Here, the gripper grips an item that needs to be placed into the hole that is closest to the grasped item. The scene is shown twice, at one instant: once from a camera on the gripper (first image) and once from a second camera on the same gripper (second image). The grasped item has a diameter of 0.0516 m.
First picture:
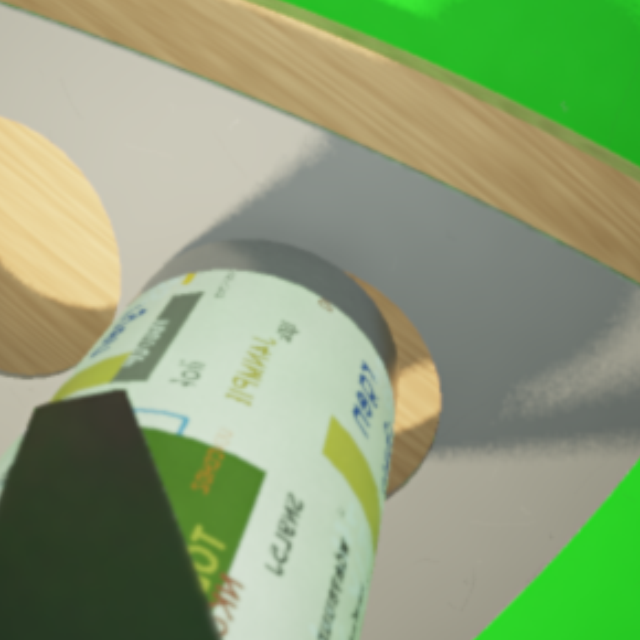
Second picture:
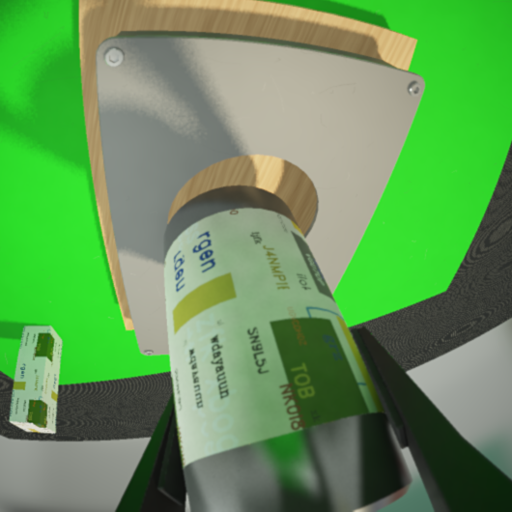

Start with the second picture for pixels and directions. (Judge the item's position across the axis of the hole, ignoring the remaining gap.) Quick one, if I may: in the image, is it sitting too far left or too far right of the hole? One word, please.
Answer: left
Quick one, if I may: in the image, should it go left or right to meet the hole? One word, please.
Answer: right
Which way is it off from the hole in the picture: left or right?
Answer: Left
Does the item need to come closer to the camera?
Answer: Yes.
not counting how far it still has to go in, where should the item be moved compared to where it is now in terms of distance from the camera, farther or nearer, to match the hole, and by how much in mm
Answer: nearer, 5.1 mm
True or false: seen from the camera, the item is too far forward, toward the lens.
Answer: False
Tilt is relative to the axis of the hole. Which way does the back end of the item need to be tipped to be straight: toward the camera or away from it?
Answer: The back end needs to be tipped away from the camera.
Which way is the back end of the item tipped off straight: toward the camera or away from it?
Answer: The back end is tipped toward the camera.
